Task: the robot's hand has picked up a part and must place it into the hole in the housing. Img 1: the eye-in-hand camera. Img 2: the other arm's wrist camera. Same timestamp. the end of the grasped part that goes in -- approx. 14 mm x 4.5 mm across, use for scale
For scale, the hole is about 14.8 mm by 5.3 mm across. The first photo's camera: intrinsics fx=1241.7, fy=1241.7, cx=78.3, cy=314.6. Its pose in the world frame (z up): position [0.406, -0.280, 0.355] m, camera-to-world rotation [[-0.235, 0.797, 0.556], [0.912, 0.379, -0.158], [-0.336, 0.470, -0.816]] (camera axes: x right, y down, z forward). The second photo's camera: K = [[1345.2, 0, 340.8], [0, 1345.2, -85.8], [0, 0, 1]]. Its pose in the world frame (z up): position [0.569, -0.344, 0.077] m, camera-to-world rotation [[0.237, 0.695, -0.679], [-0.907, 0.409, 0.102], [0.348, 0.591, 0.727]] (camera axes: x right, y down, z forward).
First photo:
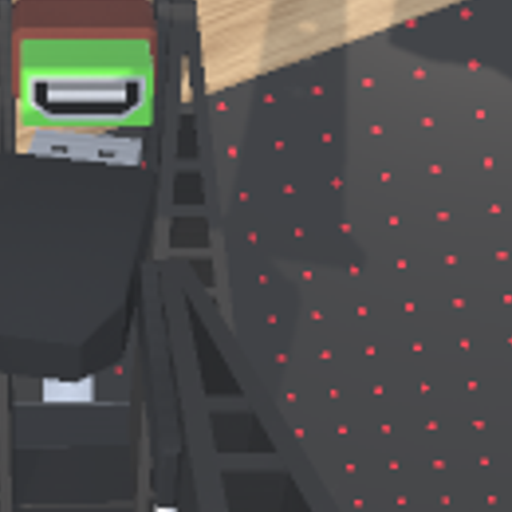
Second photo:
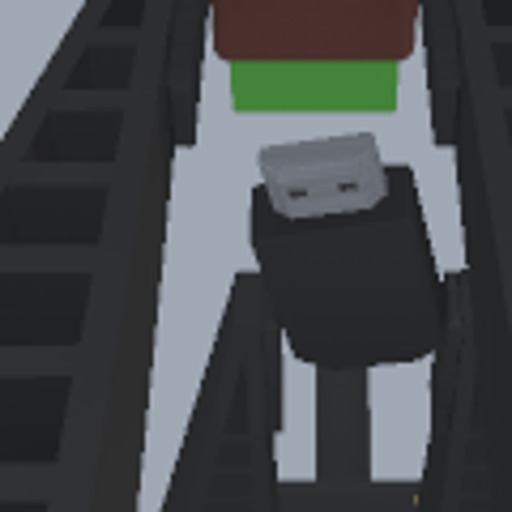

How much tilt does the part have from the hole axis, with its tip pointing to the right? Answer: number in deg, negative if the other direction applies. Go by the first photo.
+12

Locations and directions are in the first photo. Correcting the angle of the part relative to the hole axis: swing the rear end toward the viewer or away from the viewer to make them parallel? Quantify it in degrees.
6° toward

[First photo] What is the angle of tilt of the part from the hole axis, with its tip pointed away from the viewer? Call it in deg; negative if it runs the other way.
-6

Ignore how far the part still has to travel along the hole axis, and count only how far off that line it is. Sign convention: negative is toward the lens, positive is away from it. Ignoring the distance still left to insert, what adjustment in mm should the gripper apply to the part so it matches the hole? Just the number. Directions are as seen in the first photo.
-1.7

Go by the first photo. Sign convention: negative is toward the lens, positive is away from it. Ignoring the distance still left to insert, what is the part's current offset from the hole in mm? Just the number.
1.7

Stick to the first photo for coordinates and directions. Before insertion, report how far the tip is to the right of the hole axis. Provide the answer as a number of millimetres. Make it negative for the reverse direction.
-0.2

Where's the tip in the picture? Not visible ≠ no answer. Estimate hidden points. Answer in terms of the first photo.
(88, 147)

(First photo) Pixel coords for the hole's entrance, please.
(86, 97)

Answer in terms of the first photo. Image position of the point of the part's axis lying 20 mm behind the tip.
(59, 240)

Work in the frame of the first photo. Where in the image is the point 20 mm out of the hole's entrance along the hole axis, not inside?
(91, 167)

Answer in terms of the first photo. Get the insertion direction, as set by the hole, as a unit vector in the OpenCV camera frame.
[-0.03, -0.58, 0.81]

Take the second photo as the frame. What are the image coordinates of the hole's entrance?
(314, 81)

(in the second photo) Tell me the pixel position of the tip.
(315, 152)

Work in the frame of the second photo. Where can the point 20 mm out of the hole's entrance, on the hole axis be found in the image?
(314, 180)

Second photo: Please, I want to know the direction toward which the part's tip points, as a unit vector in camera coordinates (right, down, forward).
[-0.20, -0.77, -0.61]

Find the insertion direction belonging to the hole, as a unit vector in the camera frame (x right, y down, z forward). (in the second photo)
[0.01, -0.71, -0.71]

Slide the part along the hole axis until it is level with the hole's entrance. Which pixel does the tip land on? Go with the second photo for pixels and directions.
(315, 93)

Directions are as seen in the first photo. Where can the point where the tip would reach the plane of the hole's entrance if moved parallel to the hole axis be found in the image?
(86, 108)
